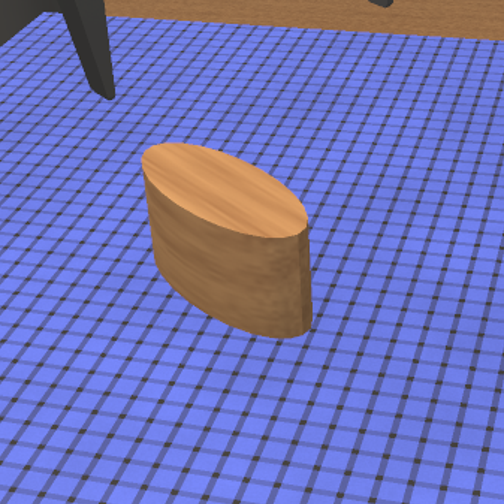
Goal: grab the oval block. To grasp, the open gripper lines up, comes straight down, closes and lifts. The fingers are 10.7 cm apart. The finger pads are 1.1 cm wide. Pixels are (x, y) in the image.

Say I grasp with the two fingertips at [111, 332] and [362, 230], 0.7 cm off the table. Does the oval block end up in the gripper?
Yes
